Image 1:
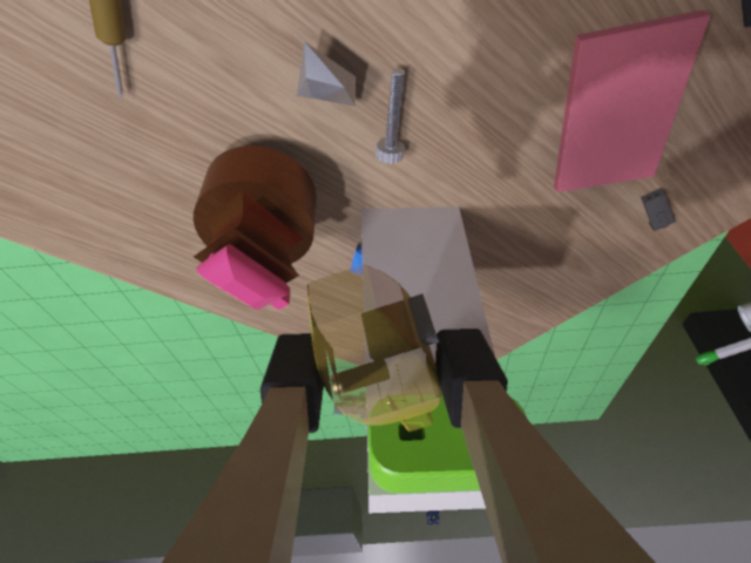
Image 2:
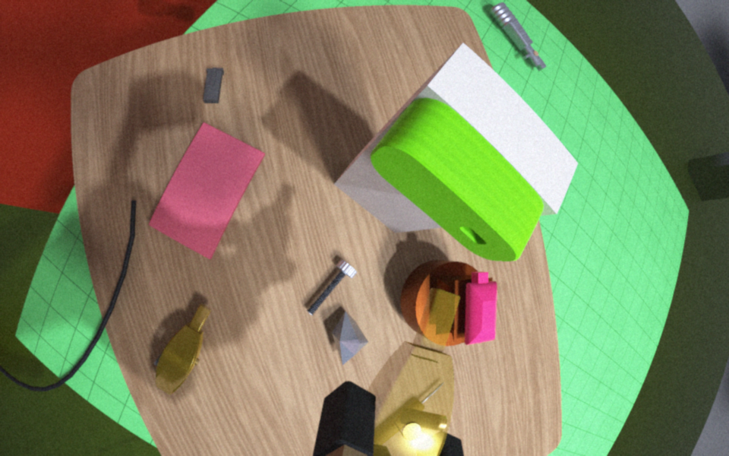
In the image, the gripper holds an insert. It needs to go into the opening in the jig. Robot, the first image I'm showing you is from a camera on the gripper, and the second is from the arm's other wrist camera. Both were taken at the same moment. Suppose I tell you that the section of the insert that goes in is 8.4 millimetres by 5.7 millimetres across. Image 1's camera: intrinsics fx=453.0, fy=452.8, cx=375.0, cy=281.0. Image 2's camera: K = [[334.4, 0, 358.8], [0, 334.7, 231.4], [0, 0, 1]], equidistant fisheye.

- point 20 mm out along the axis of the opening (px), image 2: [440, 287]

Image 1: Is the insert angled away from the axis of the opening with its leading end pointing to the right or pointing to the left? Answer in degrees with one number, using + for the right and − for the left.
14.4
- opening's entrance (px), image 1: [411, 431]
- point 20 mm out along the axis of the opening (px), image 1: [415, 405]
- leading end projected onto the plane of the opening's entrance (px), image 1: [413, 445]
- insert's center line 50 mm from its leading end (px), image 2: [391, 447]

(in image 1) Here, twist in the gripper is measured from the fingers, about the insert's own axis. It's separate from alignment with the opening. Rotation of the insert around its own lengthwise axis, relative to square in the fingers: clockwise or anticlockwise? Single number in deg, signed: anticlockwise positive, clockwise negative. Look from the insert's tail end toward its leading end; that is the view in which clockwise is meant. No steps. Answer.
9.0
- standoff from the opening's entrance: 21.3 mm
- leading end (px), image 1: [418, 419]
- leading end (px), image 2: [445, 292]
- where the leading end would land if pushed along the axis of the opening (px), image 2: [481, 234]

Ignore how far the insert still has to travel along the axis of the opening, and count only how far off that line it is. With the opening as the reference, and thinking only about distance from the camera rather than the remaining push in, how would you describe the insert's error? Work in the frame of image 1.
Closer to the camera than the target

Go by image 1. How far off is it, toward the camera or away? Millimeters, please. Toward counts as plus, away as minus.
+4.8 mm

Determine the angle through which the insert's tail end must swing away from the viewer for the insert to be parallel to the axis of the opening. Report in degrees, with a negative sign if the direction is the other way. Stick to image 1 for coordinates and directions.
9.1

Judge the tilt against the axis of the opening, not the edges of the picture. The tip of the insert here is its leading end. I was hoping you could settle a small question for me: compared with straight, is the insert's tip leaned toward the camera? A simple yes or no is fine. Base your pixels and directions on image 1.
No
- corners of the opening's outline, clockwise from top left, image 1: [397, 422], [423, 421], [426, 440], [399, 441]
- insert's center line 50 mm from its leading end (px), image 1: [373, 348]
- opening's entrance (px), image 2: [473, 235]

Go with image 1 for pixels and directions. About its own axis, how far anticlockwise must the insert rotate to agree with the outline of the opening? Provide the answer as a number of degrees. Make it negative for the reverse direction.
-8.3

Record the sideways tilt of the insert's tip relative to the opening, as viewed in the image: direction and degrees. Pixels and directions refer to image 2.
Left, 16.7°
